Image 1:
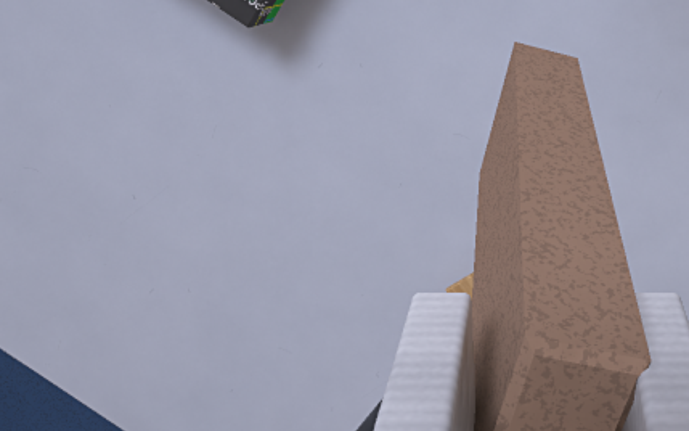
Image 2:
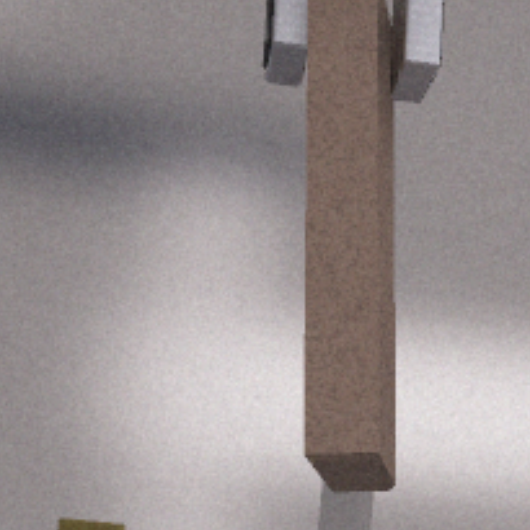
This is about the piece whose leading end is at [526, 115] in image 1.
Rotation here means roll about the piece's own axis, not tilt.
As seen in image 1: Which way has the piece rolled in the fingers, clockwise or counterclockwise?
Clockwise

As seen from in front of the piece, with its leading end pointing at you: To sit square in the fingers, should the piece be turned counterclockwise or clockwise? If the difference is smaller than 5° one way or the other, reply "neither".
Clockwise

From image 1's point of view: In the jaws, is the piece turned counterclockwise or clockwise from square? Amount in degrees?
Clockwise, 15°
